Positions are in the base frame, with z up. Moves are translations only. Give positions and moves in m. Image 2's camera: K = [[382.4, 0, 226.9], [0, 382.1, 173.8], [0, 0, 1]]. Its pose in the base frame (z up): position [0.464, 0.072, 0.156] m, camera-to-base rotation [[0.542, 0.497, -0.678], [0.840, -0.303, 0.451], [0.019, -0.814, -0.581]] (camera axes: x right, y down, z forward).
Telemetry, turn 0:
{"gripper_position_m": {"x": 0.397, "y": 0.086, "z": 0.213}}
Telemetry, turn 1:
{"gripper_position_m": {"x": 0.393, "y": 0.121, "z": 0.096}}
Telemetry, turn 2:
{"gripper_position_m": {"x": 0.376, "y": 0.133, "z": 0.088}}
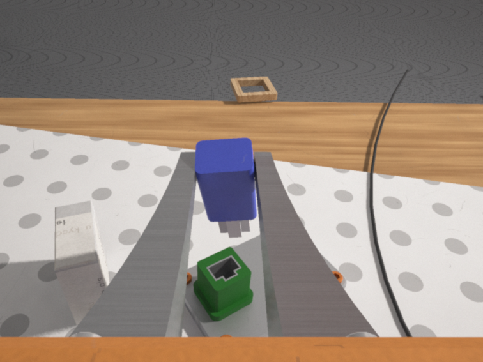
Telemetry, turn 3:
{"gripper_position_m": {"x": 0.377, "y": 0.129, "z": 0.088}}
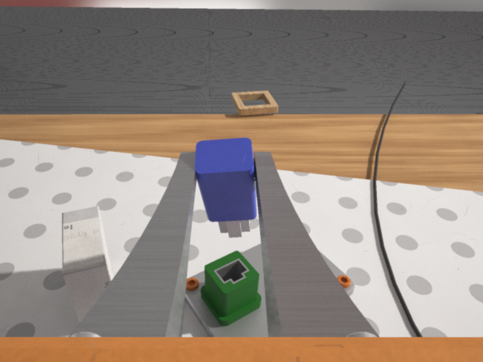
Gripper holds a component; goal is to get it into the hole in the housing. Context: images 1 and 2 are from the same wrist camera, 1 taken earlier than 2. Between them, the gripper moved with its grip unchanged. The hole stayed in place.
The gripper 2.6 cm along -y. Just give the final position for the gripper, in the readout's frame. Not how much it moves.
{"x": 0.377, "y": 0.103, "z": 0.088}

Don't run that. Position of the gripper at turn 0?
{"x": 0.397, "y": 0.086, "z": 0.213}
